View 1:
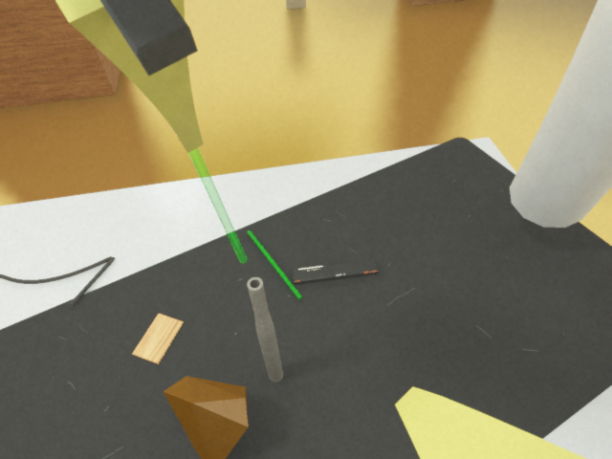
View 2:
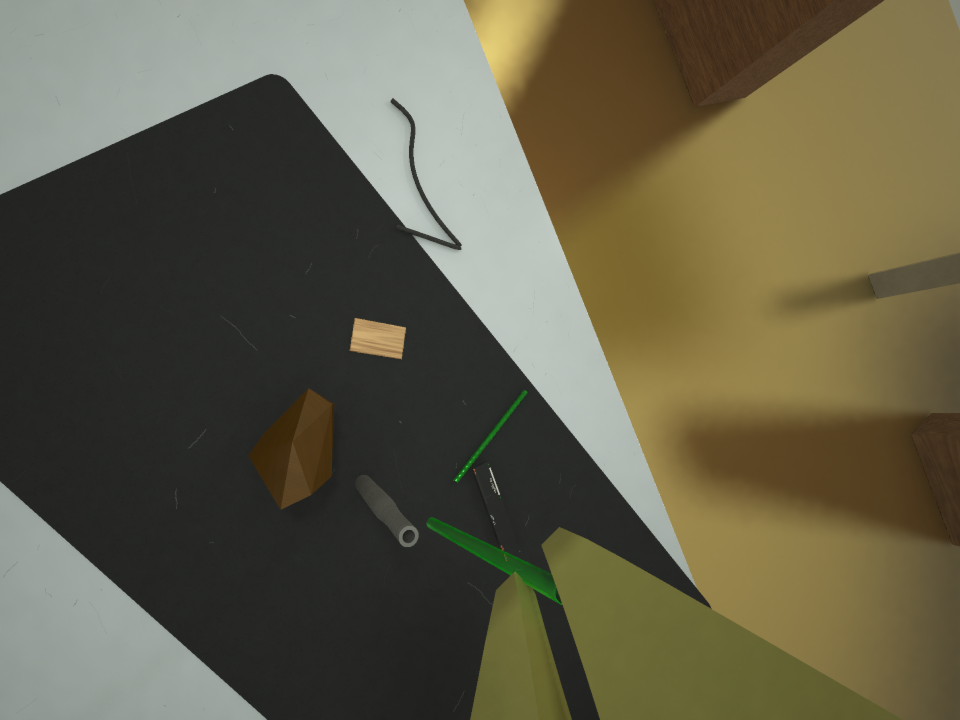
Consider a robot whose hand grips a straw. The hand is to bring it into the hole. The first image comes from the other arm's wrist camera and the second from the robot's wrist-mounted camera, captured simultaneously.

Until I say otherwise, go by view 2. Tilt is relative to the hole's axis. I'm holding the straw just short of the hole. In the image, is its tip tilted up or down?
Down
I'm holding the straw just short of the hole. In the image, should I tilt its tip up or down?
Up
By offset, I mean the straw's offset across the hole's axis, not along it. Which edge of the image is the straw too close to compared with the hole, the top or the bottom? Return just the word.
top
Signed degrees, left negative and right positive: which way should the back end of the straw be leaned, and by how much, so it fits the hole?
+1.9°
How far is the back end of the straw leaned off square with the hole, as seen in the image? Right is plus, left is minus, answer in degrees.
-1.9°
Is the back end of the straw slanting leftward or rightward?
It slants leftward.
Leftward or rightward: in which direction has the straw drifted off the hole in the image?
Rightward
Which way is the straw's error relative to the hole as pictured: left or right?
Right
